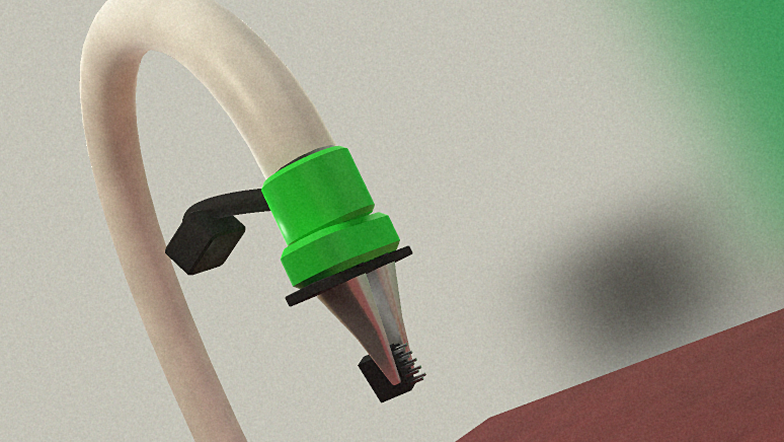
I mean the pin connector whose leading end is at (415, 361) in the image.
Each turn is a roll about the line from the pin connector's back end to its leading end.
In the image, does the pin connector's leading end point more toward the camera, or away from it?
Toward
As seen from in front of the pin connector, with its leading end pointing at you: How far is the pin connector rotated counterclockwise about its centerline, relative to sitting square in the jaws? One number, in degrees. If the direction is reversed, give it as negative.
14
